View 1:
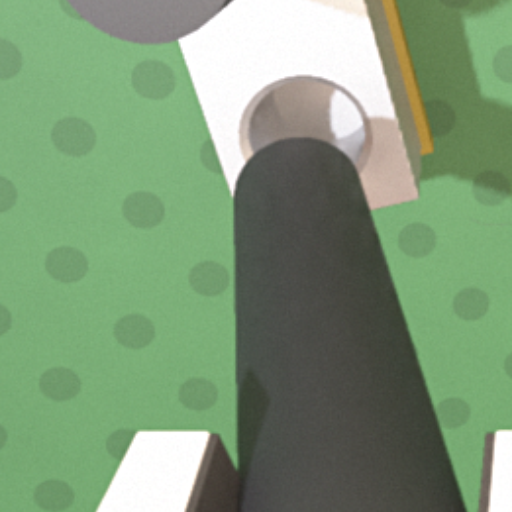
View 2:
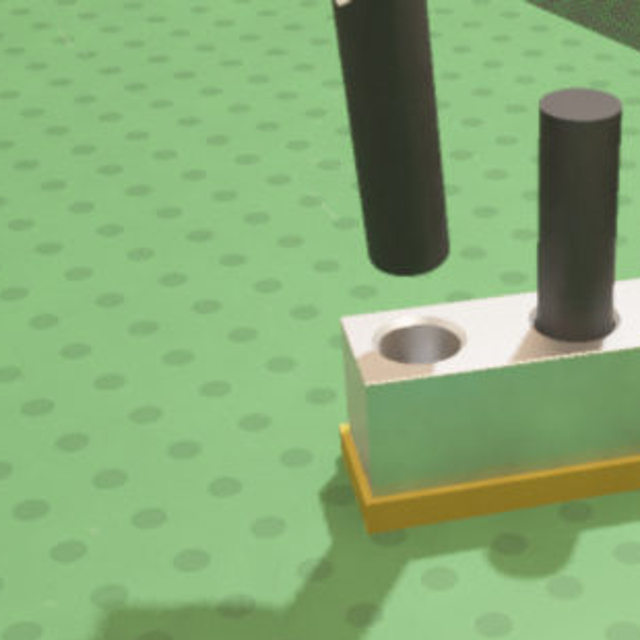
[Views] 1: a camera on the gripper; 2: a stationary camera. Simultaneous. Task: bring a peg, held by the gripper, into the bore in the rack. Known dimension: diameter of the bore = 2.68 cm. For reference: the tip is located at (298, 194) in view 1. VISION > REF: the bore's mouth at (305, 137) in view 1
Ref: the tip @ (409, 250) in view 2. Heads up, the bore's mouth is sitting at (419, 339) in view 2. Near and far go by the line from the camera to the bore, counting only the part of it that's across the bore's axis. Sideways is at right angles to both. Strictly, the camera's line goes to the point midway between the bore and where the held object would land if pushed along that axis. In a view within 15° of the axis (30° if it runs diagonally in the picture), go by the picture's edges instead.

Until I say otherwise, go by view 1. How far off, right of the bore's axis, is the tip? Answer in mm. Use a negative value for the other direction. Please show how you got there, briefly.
Tip at (298, 194), bore at (305, 137)
Gap along the axis ≈ 33.1 mm
Pushed straight in, it lands at (317, 145)
Its miss has a component of 13.3 px right
Scale that way ≈ 4.37 px/mm
Offset = 13.3 / 4.37 = 3.0 mm
Final answer: 3.0
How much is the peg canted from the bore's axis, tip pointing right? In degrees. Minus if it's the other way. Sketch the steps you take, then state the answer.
Tip at (298, 194)
50 mm back along its center line: (319, 316)
If it were straight, that would be at (257, 306)
The difference has a component of 61.4 px right
At about 6.48 px/mm, that's 61.4 / 6.48 = 9.5 mm
Its rear end leans asin(9.5 / 50) = 11° that way, so its tip points left
Final answer: -11
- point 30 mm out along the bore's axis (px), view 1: (288, 180)
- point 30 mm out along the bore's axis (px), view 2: (416, 255)
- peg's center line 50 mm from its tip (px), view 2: (392, 109)
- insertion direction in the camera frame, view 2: [-0.03, 0.80, 0.59]
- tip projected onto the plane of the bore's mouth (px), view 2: (413, 343)
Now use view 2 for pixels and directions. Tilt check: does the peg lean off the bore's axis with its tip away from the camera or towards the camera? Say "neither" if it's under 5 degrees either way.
away
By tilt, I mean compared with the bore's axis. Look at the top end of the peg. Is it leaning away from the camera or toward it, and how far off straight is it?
Toward the camera, 11 degrees
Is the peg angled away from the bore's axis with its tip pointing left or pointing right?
right
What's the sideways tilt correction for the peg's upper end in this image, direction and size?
Right, 3°
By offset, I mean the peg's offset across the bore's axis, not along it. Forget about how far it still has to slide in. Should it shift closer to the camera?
No
